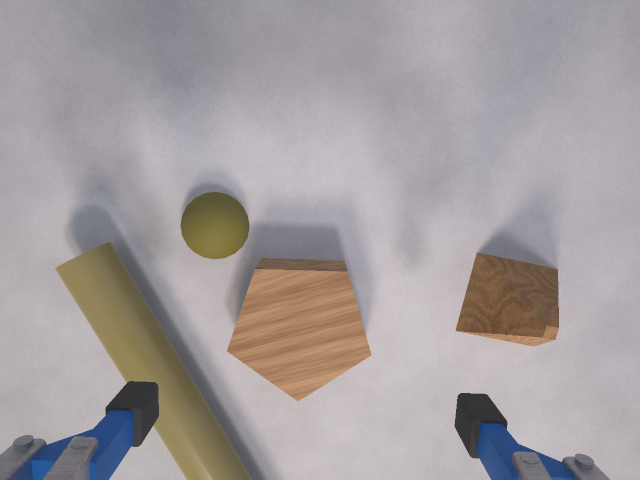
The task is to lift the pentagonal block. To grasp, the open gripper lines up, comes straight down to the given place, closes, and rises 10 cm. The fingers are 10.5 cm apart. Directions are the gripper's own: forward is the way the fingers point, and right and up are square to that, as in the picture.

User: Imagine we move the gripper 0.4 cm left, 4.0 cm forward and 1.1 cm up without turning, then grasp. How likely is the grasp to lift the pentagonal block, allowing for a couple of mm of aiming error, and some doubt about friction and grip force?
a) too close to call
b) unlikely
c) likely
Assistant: a
